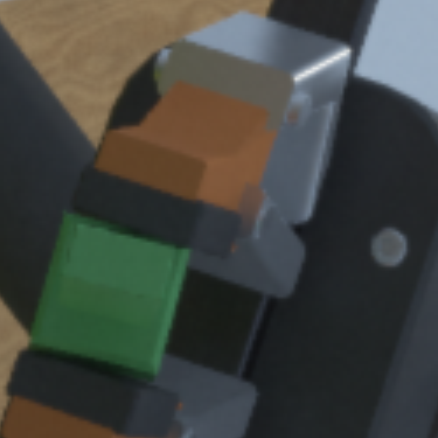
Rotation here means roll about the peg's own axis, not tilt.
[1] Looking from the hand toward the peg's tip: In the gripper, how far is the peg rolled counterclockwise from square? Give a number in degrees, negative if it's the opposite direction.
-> -4
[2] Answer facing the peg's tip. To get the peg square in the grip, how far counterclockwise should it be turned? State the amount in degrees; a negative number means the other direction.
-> -4
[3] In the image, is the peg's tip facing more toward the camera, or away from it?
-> toward
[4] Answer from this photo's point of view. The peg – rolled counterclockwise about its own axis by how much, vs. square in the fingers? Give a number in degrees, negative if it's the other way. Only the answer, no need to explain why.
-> 4
